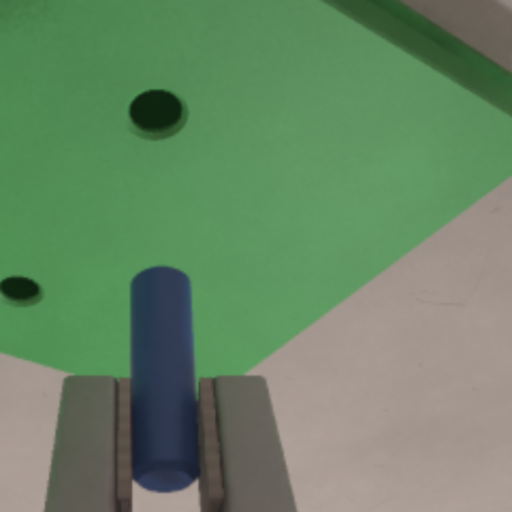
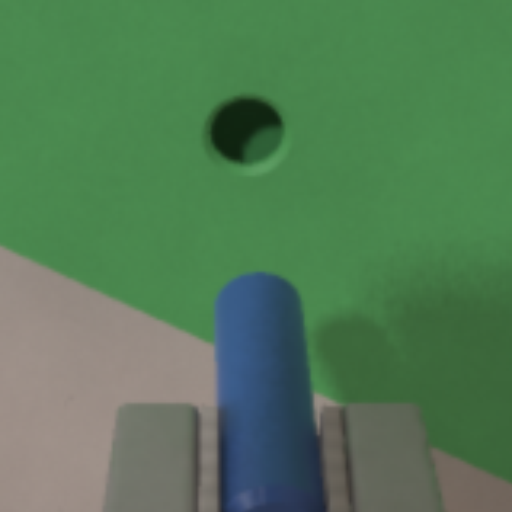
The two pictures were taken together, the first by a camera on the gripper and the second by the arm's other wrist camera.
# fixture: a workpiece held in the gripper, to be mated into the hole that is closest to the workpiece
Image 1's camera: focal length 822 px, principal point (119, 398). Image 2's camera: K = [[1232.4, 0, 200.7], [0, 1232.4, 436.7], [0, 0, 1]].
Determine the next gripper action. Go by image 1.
It's lined up and straight, so guide it straight in.

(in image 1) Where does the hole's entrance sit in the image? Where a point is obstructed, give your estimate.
(155, 114)

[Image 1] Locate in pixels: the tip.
(160, 280)

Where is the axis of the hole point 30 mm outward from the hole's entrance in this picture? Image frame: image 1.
(159, 248)

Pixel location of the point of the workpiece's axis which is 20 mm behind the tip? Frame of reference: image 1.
(163, 395)

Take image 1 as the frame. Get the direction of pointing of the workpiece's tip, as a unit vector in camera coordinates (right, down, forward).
[0.01, -0.86, 0.50]

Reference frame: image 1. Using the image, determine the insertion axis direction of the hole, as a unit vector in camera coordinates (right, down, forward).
[0.00, -0.86, 0.50]

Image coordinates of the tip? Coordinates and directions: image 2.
(257, 303)

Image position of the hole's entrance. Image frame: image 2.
(247, 136)

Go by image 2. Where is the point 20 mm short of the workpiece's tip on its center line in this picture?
(266, 429)

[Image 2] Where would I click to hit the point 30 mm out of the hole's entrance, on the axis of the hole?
(255, 270)

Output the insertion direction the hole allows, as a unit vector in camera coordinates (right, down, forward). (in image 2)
[0.00, -0.66, 0.75]

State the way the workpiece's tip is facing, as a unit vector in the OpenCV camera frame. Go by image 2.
[-0.01, -0.66, 0.75]

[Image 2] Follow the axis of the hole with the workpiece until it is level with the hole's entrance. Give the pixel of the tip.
(247, 136)

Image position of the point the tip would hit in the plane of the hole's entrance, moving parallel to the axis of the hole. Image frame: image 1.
(155, 115)

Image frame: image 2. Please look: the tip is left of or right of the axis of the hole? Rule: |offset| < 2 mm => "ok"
ok

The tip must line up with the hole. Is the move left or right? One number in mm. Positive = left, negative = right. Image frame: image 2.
0.1
